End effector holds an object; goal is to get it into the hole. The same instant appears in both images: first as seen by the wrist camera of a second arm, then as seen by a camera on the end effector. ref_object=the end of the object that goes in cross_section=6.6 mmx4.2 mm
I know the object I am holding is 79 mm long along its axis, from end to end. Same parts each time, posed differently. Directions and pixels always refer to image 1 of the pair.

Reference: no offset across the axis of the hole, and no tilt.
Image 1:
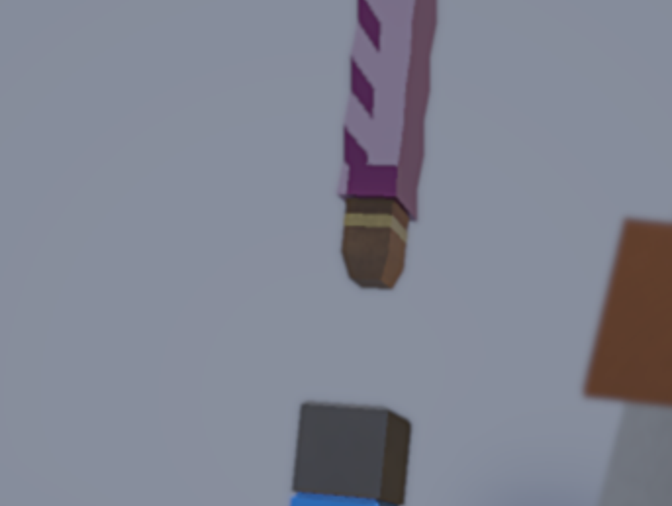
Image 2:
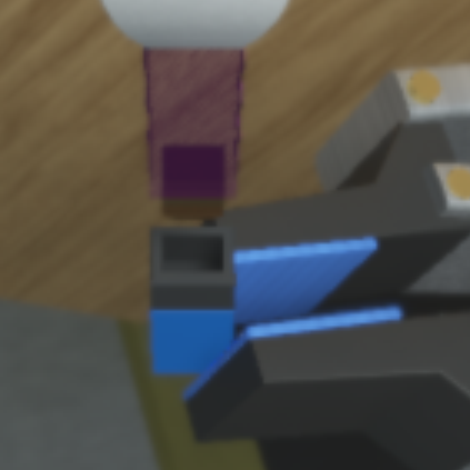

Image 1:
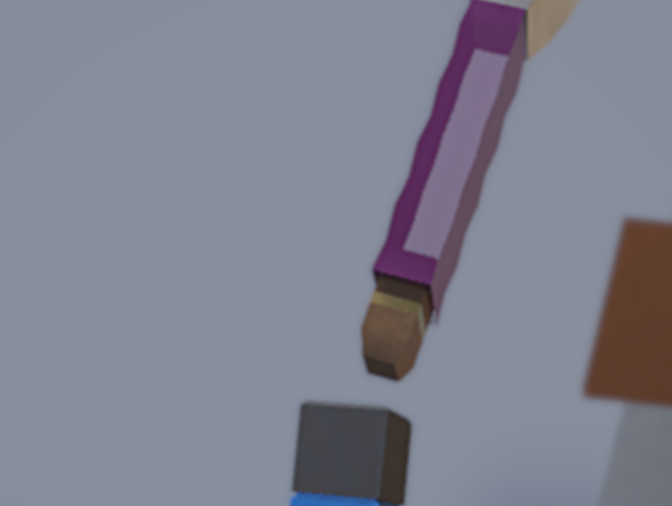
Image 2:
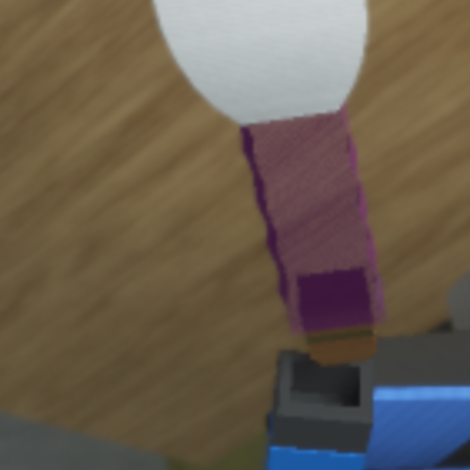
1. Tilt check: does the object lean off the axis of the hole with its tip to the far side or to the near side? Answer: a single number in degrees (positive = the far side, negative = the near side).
-11.1

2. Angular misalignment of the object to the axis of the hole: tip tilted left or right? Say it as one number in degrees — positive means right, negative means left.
-13.1

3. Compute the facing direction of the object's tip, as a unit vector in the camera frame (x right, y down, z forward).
[-0.32, 0.90, -0.28]

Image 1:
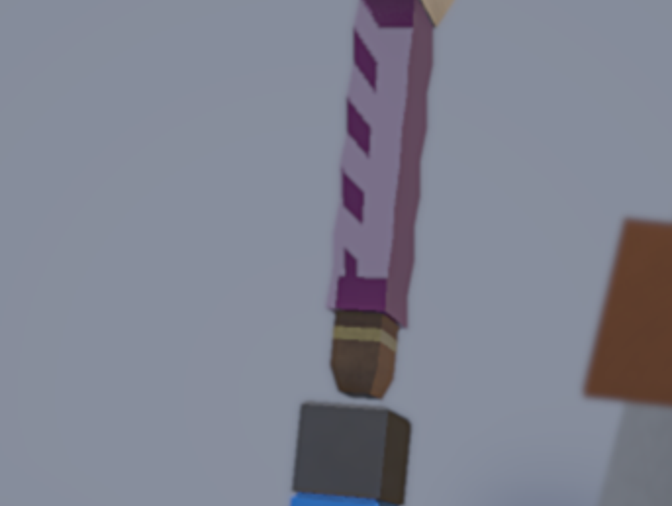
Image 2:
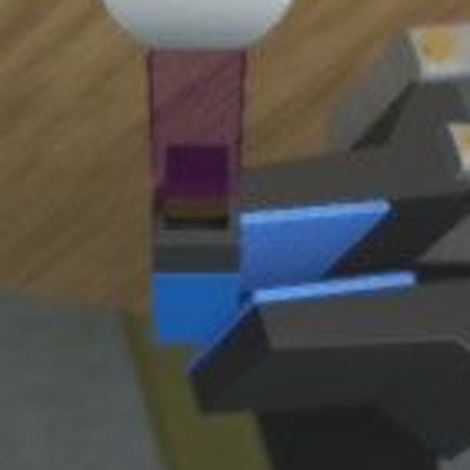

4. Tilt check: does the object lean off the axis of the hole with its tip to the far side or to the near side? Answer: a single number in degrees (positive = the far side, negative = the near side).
-0.2

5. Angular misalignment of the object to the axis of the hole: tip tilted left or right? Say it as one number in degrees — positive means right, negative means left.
0.0

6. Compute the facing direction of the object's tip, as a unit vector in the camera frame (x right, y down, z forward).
[-0.10, 0.99, -0.10]

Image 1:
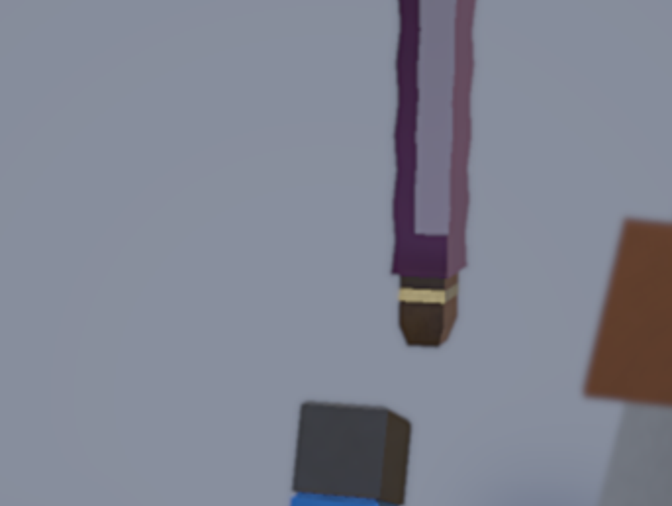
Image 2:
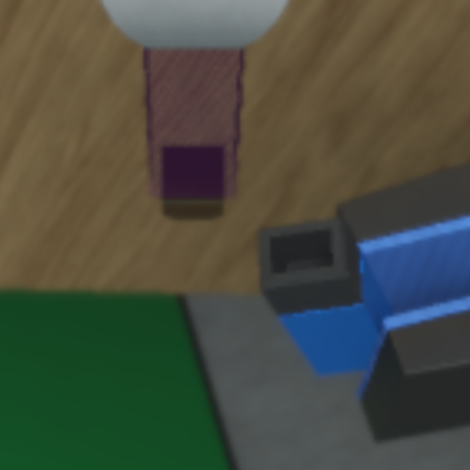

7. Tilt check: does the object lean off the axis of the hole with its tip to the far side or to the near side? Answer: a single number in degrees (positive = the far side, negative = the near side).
18.0

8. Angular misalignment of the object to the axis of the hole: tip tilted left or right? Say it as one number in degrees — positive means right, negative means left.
4.0

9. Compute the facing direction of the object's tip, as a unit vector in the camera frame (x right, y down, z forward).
[-0.01, 0.98, 0.21]
